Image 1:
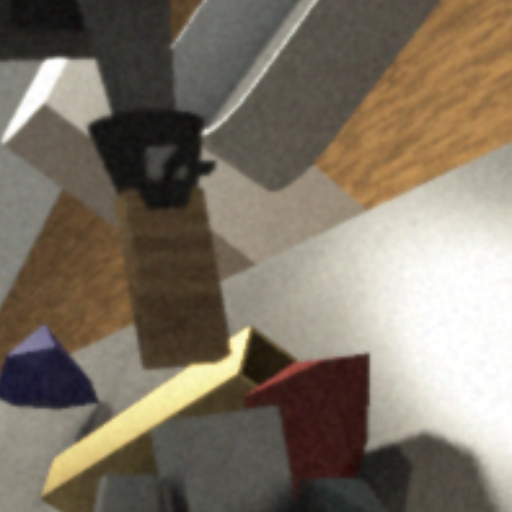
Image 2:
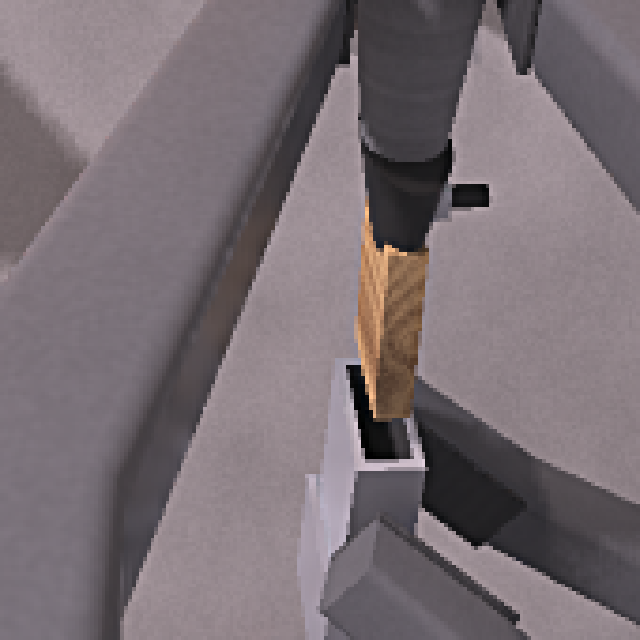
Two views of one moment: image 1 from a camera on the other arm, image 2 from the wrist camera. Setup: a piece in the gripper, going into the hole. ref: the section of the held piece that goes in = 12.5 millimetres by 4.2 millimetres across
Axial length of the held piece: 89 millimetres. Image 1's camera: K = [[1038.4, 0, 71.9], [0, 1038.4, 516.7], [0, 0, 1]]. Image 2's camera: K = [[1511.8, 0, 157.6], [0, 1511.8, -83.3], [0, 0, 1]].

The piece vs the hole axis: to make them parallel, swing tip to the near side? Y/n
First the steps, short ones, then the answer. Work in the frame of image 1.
Tip at (188, 363)
50 mm back along its center line: (130, 31)
If it were straight, that would be at (126, 25)
The difference has a component of 5.9 px to the far side
At about 3.35 px/mm, that's 5.9 / 3.35 = 1.8 mm
Its back end leans asin(1.8 / 50) = 2° that way, so its tip points to the near side
Final answer: No
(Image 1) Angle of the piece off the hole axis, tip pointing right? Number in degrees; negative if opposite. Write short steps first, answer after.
Tip at (188, 363)
50 mm back along its center line: (130, 31)
If it were straight, that would be at (126, 25)
The difference has a component of 2.0 px right
At about 6.95 px/mm, that's 2.0 / 6.95 = 0.3 mm
Its back end leans asin(0.3 / 50) = 0° that way
Final answer: 0
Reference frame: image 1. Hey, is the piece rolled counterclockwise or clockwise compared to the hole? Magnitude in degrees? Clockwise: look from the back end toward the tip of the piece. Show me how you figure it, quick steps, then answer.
Across its tip, its midline runs from (150, 367) to (224, 360)
Matched to the hole, that would run from (150, 367) to (225, 360)
So it's rolled about 0°
Final answer: 0°
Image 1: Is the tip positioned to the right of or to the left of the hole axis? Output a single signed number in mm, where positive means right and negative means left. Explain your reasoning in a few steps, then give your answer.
Tip at (188, 363), hole at (213, 417)
Gap along the axis ≈ 8.3 mm
Pushed straight in, it lands at (198, 420)
Its miss has a component of 15.5 px left
Scale that way ≈ 7.09 px/mm
Offset = 15.5 / 7.09 = 2.2 mm
Final answer: -2.2
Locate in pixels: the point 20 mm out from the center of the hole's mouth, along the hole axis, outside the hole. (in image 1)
(188, 280)
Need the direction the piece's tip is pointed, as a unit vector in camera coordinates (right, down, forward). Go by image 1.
[0.16, 0.98, -0.07]
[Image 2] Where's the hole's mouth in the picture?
(378, 411)
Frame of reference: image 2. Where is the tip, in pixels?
(382, 377)
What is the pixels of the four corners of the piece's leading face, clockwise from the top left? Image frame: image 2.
(356, 339), (389, 337), (409, 417), (373, 419)
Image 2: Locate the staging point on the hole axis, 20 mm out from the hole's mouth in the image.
(396, 291)
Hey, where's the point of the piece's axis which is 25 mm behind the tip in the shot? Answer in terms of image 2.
(397, 213)
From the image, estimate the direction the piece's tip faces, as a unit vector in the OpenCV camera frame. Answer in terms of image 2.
[0.01, 0.86, 0.52]
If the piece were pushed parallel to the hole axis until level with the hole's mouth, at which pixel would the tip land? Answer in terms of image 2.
(375, 425)
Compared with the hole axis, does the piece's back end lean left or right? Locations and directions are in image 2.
Left
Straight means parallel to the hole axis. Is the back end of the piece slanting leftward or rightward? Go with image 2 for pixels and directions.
It slants leftward.
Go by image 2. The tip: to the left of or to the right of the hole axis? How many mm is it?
0.2 mm left
